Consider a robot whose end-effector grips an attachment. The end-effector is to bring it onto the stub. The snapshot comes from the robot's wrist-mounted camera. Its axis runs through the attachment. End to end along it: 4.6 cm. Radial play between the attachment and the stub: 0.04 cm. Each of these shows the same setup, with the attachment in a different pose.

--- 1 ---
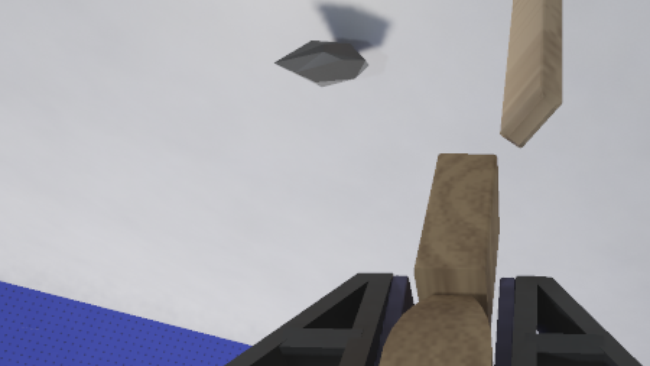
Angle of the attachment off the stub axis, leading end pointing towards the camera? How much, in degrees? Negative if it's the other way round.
-3
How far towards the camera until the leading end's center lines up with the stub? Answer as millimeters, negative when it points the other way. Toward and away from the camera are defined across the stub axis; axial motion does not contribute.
11
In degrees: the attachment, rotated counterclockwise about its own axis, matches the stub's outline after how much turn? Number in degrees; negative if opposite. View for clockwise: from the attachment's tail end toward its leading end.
-37
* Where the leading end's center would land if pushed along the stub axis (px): (471, 185)

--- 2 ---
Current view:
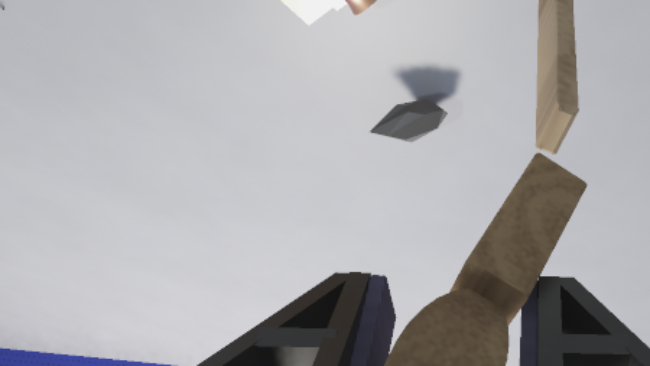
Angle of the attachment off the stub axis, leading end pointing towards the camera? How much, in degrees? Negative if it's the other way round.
-3
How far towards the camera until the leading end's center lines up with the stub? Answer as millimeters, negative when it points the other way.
-1
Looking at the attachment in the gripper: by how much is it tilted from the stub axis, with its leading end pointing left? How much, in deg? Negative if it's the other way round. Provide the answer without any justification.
-19
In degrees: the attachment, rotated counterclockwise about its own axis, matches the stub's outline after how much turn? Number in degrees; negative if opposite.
1
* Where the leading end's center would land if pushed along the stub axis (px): (543, 127)

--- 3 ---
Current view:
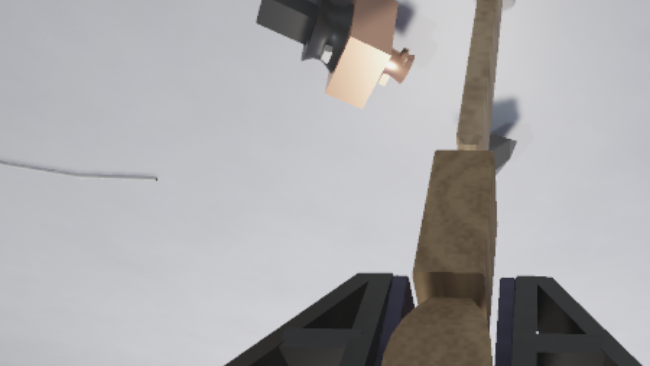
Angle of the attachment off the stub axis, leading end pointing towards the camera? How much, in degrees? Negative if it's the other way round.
0
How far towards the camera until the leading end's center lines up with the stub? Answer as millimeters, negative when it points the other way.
0
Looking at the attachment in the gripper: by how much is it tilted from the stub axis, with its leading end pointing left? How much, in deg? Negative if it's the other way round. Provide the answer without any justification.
0
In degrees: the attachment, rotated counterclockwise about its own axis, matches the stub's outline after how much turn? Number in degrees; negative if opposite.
0
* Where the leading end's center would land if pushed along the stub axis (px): (470, 165)
